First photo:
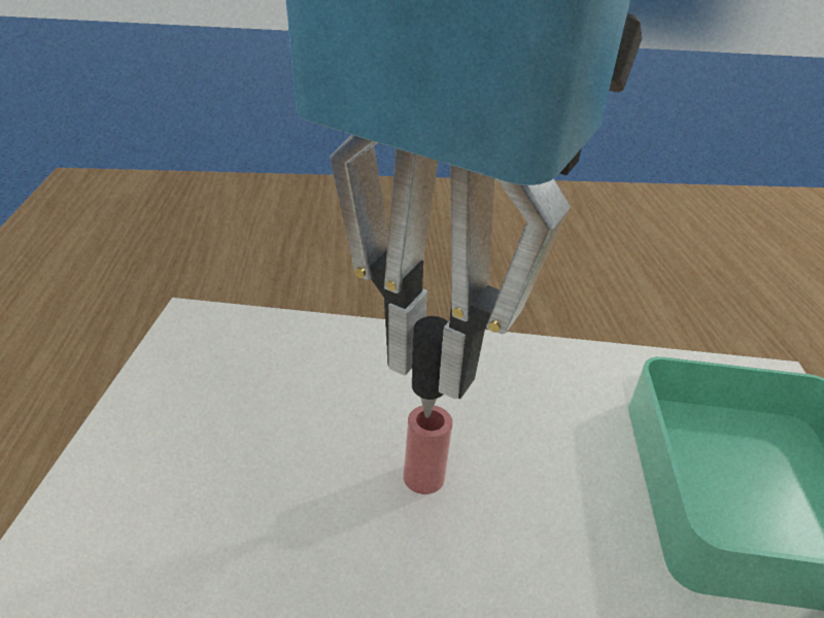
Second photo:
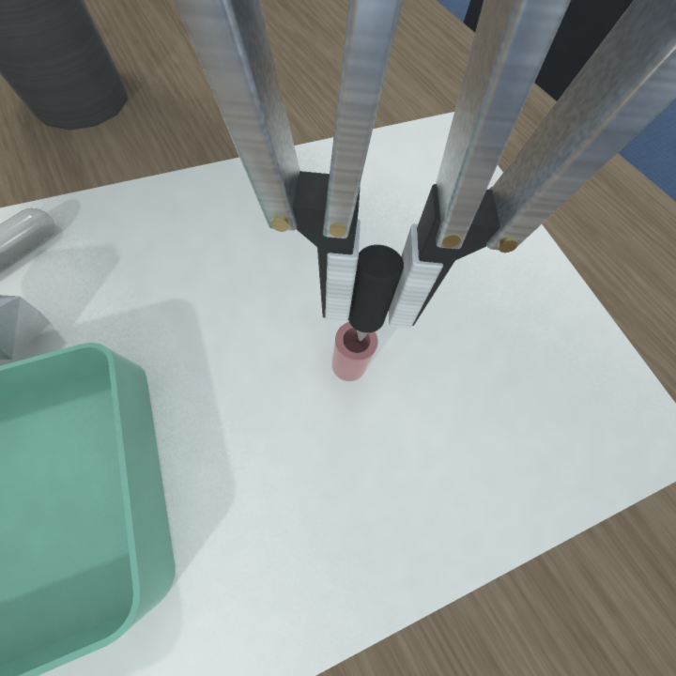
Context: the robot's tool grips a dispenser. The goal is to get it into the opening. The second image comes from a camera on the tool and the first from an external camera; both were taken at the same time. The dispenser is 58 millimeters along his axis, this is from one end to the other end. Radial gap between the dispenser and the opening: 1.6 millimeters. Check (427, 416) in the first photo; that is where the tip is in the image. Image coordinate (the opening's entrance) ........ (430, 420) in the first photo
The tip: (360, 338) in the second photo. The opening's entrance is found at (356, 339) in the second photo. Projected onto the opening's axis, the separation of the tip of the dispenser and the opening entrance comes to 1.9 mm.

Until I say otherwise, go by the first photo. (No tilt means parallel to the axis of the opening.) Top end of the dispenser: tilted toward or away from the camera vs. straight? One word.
toward
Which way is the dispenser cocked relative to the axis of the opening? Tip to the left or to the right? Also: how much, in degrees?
right, 1°
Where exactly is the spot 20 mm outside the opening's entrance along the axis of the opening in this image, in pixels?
(433, 389)
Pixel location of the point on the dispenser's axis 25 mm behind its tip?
(429, 380)
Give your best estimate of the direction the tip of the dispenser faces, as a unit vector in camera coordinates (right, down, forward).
[-0.03, 0.76, 0.65]
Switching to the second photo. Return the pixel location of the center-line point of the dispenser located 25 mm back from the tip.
(367, 312)
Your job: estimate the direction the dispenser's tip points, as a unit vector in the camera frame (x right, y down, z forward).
[-0.05, 0.46, 0.89]
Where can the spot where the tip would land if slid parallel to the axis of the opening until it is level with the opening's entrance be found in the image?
(360, 340)
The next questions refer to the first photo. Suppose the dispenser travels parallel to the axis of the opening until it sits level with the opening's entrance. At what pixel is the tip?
(427, 418)
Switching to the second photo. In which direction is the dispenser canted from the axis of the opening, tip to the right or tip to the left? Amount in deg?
right, 2°
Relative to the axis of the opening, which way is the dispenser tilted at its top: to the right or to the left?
left
